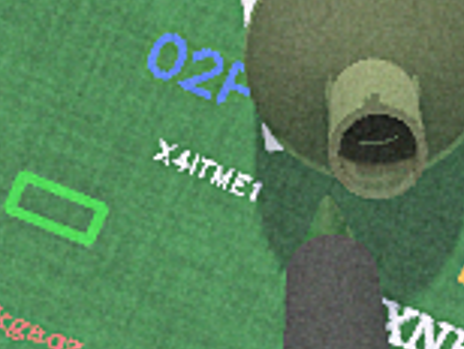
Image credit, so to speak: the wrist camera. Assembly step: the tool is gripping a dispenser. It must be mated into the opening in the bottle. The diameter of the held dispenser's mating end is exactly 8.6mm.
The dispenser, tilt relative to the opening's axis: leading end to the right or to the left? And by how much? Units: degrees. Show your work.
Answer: Leading end at (327, 202)
30 mm back along its center line: (332, 283)
If it were straight, that would be at (324, 292)
The difference has a component of 8.5 px to the right
At about 9.2 px/mm, that's 8.5 / 9.2 = 0.9 mm
Its rear end leans asin(0.9 / 30) = 2° that way, so its leading end points to the left
Final answer: Left, 2°
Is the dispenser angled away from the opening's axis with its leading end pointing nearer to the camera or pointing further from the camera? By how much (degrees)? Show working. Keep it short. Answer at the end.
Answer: Leading end at (327, 202)
30 mm back along its center line: (332, 283)
If it were straight, that would be at (324, 292)
The difference has a component of 8.4 px nearer to the camera
At about 8.58 px/mm, that's 8.4 / 8.58 = 1.0 mm
Its rear end leans asin(1.0 / 30) = 2° that way, so its leading end points further from the camera
Final answer: Further, 2°
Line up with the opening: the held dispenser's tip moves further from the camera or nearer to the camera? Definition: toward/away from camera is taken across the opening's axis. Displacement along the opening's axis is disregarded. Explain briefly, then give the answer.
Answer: Leading end at (327, 202), opening at (377, 152)
Gap along the axis ≈ 13.1 mm
Pushed straight in, it lands at (328, 171)
Its miss has a component of 17.8 px further from the camera
Scale that way ≈ 6.83 px/mm
Offset = 17.8 / 6.83 = 2.6 mm
Final answer: Nearer
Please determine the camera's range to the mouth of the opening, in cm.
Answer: 18.7 cm
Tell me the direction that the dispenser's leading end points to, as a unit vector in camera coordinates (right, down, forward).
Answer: [-0.03, -0.20, 0.98]
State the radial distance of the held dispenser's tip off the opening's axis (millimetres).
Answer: 7.5 mm
